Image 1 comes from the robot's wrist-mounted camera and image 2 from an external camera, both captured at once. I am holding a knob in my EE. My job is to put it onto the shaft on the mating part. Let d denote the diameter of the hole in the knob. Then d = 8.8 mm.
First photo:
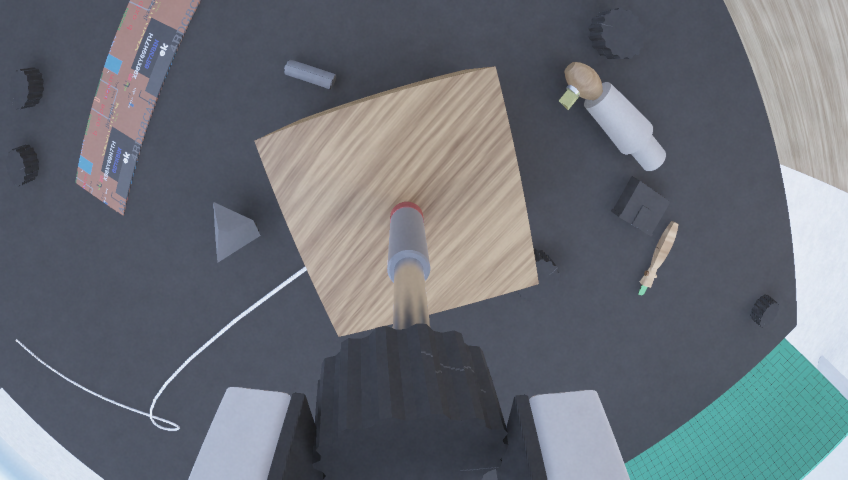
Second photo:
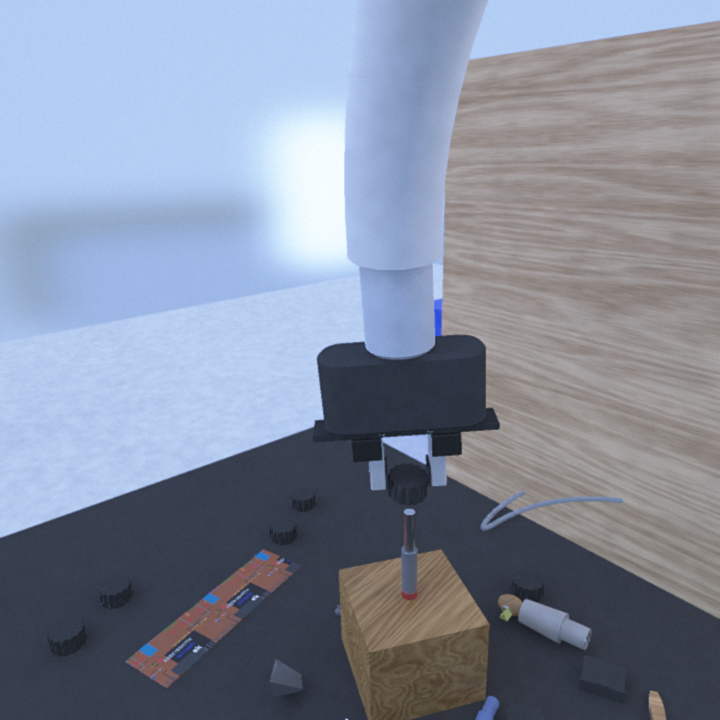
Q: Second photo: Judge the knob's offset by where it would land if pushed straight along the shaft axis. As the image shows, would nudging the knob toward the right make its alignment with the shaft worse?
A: No
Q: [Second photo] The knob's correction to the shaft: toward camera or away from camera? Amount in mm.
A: Toward camera, 3 mm.
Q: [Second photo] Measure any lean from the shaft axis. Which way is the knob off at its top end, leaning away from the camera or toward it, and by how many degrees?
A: Toward the camera, 8°
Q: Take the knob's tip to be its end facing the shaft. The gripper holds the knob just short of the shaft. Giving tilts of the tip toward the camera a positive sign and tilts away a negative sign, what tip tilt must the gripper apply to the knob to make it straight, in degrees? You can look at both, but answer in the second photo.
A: +8°
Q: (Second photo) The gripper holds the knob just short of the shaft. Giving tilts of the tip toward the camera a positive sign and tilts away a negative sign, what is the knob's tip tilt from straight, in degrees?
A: -8°
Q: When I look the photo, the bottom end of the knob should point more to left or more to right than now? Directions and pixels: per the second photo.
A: right
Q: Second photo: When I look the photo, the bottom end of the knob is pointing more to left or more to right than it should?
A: left
